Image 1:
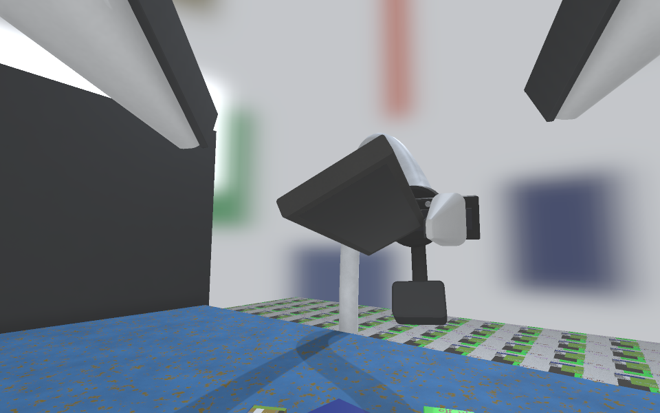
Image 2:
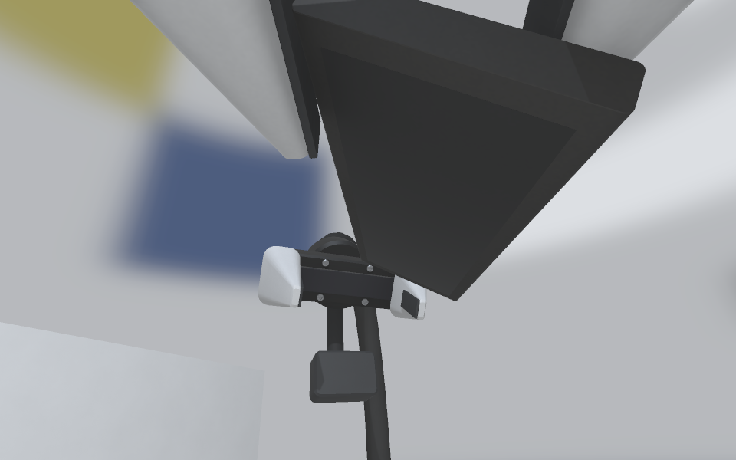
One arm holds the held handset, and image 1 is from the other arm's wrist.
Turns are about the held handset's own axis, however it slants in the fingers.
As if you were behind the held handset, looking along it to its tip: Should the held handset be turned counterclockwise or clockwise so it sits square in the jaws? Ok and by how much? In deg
28° counterclockwise

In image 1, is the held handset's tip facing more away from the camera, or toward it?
Toward

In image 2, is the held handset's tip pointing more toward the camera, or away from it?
Away
